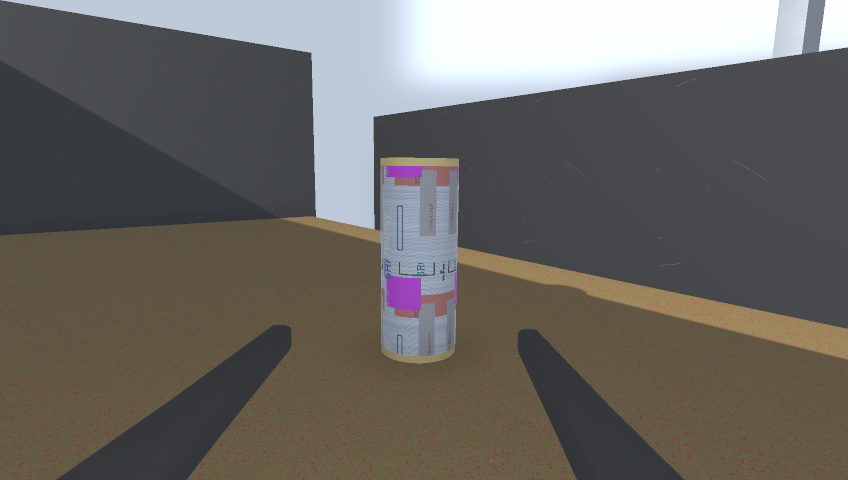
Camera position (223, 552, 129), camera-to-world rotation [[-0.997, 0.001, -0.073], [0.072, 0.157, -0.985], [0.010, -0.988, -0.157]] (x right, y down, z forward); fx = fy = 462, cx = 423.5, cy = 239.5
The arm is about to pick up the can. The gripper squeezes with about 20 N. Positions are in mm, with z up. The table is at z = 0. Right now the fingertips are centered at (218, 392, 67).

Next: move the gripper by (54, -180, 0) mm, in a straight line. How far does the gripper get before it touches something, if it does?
About 142 mm

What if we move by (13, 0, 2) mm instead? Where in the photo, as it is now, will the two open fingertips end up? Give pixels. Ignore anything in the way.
(255, 332) and (482, 336)

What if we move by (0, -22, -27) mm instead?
(304, 380) and (500, 384)

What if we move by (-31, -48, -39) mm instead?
(380, 377) and (550, 380)

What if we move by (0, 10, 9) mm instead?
(284, 322) and (527, 326)
